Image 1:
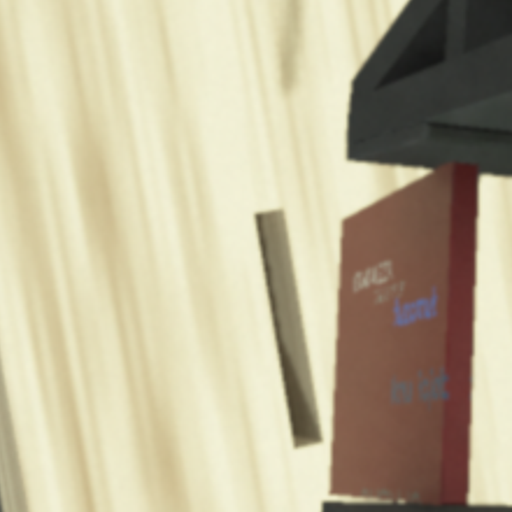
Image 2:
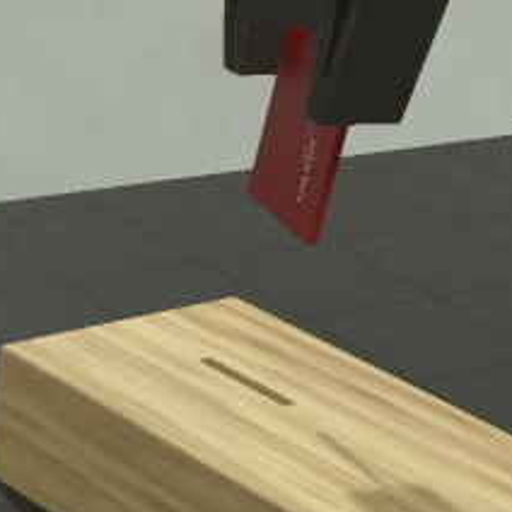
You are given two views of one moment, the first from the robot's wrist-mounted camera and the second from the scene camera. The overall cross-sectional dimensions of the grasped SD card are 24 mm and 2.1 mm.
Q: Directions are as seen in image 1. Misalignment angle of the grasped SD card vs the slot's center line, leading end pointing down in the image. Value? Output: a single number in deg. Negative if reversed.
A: 4.6

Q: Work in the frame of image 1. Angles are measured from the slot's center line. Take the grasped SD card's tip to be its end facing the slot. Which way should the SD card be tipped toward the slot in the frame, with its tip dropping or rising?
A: rising

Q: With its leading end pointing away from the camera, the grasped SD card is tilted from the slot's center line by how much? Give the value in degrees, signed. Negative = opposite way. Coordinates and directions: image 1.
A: 3.4

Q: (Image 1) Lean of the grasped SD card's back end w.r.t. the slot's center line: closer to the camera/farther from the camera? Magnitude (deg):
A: 3.4 deg closer

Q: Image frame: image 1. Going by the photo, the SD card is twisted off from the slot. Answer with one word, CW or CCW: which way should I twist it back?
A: CCW

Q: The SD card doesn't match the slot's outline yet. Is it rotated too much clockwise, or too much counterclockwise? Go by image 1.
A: It's rotated too much clockwise.

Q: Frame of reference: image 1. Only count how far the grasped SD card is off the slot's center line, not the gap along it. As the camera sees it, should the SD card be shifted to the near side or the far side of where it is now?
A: the far side

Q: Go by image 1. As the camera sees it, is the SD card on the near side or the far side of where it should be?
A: the near side

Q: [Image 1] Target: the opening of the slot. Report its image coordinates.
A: [288, 328]

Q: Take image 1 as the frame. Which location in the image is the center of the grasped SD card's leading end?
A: [346, 356]

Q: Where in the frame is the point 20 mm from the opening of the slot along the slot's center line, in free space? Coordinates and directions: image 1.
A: [346, 330]

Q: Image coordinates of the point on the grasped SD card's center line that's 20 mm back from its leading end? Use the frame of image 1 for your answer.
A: [411, 341]

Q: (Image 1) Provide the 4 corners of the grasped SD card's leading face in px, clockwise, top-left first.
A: [340, 219], [363, 221], [351, 496], [327, 495]

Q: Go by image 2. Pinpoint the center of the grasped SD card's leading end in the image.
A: [281, 218]

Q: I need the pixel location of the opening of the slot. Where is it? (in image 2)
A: [246, 381]

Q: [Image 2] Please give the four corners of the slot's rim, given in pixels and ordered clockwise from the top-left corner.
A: [196, 359], [209, 357], [297, 403], [284, 406]

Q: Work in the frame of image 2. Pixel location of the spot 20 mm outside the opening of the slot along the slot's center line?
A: [262, 280]

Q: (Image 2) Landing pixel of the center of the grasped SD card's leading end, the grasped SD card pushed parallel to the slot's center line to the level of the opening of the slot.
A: [255, 375]

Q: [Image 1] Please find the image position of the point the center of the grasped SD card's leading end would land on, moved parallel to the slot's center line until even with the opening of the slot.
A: [256, 348]

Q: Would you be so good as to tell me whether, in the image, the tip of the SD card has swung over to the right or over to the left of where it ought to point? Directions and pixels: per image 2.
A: It has swung 5.2° over to the left.

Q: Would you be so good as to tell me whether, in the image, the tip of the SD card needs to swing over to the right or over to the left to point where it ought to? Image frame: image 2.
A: It needs to swing 5.2° over to the right.
